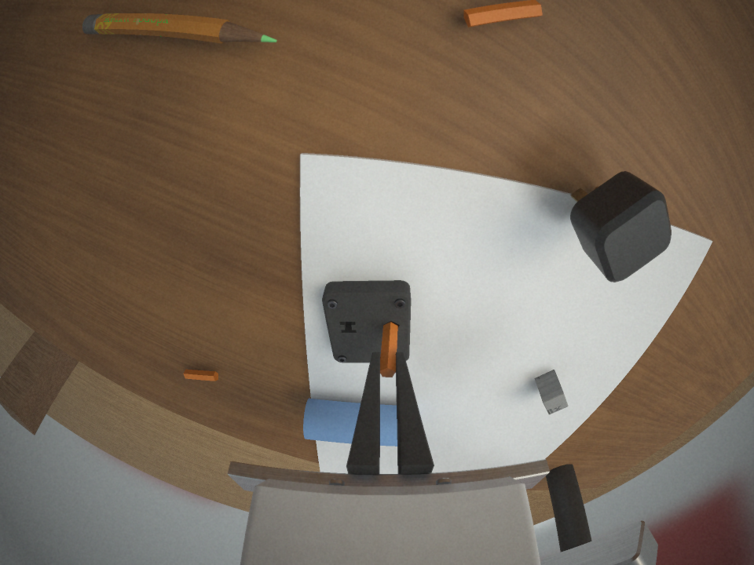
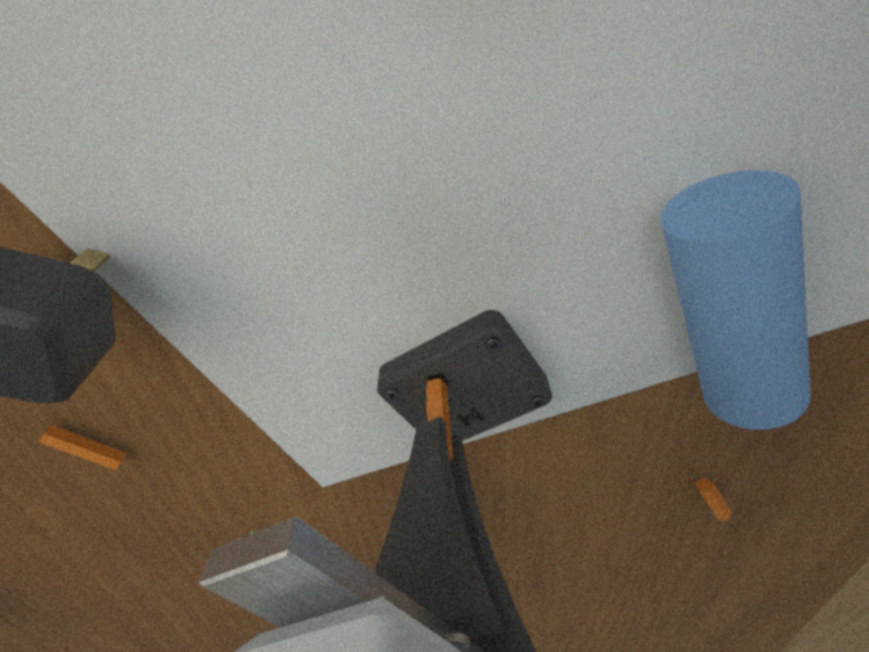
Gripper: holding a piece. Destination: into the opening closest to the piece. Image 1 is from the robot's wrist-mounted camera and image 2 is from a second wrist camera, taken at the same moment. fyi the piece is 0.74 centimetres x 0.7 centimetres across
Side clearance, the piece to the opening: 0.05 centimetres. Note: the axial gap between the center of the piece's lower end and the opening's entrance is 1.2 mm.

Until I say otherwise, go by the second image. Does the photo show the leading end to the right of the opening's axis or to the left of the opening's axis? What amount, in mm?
Left, 0.7 mm
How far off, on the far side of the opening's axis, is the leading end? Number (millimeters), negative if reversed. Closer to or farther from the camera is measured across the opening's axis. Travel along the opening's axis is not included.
0.8
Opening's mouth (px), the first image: (391, 327)
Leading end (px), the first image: (390, 327)
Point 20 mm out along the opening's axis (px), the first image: (391, 356)
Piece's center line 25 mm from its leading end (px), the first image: (387, 365)
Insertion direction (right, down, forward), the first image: [0.02, -0.59, 0.81]
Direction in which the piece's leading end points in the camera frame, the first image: [0.06, -0.59, 0.81]
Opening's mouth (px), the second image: (437, 381)
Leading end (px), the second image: (435, 385)
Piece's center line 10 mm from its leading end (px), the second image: (437, 408)
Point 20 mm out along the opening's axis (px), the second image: (439, 426)
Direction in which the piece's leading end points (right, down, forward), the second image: [-0.04, -0.63, 0.78]
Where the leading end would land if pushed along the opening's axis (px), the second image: (435, 383)
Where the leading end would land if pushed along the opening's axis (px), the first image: (390, 325)
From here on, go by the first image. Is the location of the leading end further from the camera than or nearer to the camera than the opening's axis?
Nearer
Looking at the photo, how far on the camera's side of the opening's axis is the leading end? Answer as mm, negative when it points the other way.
1.0
